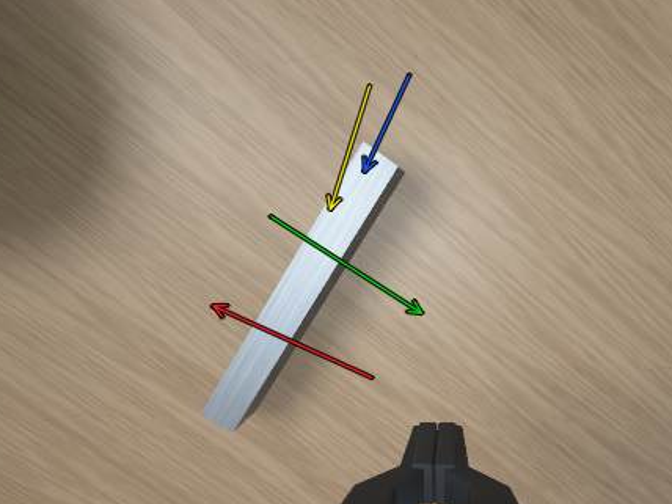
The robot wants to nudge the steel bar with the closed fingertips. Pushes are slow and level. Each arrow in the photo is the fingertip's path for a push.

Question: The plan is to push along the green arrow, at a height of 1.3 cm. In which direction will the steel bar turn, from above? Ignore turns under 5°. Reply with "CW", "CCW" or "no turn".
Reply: CW

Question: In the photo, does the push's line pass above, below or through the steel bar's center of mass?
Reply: Above it

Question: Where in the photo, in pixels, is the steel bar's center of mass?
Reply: [302, 293]

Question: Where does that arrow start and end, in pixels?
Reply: From [270, 216] to [421, 313]
